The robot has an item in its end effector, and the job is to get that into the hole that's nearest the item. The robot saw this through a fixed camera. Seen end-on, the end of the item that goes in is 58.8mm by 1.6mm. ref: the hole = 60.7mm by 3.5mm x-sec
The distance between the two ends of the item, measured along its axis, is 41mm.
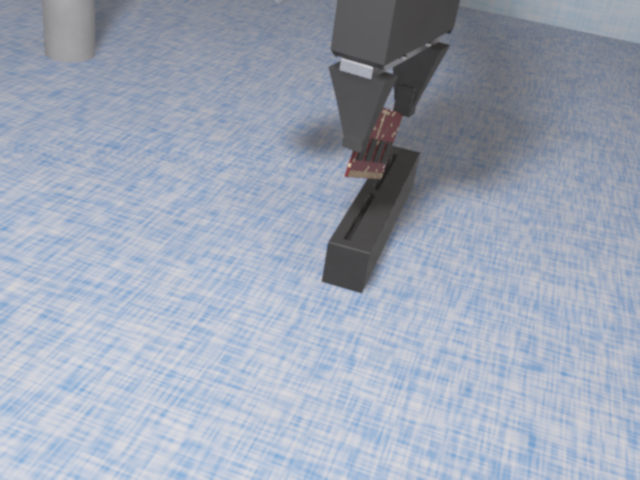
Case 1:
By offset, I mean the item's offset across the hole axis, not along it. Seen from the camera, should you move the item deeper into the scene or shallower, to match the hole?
Shallower
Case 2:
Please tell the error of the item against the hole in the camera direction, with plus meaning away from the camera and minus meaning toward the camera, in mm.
+4.1 mm
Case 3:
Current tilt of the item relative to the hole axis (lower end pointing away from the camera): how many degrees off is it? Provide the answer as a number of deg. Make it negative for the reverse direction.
-20
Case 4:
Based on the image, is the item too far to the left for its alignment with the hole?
Yes
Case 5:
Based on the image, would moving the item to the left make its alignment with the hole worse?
Yes
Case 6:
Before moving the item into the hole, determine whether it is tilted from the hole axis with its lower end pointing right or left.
Left
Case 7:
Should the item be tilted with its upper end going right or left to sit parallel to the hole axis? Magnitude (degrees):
9 deg left
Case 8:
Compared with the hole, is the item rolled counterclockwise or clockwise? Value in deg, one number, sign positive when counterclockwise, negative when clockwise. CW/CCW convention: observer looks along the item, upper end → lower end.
-11
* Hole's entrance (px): (360, 215)
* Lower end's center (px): (363, 177)
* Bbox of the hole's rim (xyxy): [343, 193, 375, 240]
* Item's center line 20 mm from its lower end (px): (375, 144)
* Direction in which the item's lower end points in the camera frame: [-0.32, 0.93, 0.19]
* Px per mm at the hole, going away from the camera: 0.8
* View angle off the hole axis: 61 deg
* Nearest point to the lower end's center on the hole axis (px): (366, 181)
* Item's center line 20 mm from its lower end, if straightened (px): (369, 145)
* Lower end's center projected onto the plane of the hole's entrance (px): (357, 211)
